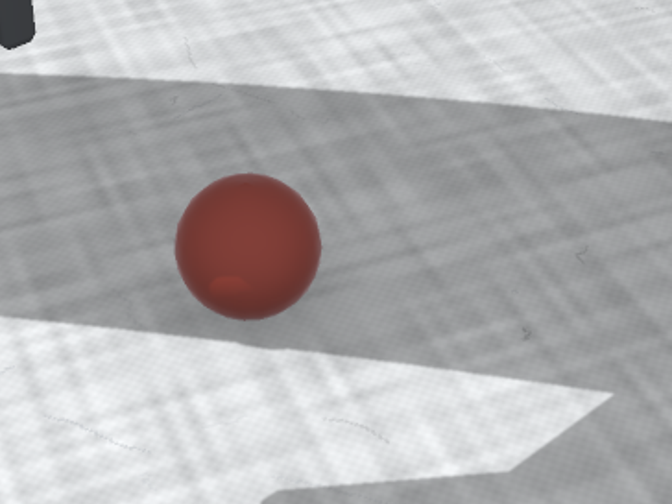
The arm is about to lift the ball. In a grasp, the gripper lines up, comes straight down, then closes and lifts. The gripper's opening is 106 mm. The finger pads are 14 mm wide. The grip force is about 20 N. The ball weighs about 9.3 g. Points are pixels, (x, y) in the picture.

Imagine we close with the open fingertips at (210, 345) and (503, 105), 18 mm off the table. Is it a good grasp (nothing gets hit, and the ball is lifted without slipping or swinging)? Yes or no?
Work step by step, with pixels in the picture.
Way in: clear.
The fingers overlap it by 10 mm from their tips.
They only catch its edge, so the first finger pushes it aside.
Answer: No
